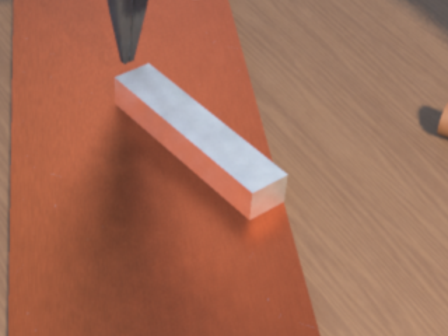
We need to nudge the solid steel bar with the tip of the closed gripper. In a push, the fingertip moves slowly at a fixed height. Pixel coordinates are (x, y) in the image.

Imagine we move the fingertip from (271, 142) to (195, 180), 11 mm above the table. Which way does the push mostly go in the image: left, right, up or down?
left

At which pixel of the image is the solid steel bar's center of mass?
(195, 136)

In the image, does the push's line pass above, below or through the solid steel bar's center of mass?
Below it

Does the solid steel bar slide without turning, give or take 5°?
No.
